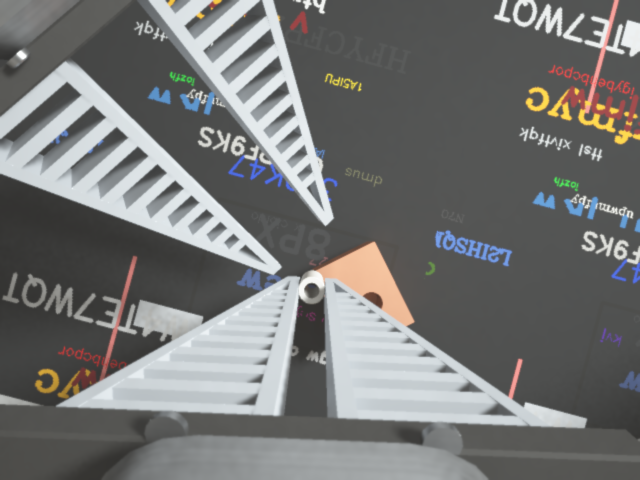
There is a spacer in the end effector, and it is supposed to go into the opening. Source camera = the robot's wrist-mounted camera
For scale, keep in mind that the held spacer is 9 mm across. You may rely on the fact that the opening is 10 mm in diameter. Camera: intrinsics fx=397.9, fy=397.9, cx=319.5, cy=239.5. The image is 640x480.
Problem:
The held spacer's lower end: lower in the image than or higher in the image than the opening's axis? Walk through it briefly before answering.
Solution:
Leading end at [312, 281], opening at [371, 303]
Gap along the axis ≈ 10.2 mm
Pushed straight in, it lands at [312, 279]
Its miss has a component of 24.5 px toward the top of the picture
Scale that way ≈ 2.31 px/mm
Offset = 24.5 / 2.31 = 10.6 mm
Answer: higher
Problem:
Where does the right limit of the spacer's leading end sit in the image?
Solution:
[323, 281]
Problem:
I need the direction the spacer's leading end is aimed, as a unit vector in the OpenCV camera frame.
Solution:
[-0.01, 0.01, 1.00]
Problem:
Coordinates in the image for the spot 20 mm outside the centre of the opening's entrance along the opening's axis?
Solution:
[378, 311]
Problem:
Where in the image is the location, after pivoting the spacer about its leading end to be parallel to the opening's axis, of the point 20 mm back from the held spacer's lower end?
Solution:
[311, 287]
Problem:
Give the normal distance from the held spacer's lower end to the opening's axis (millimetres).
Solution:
27.7
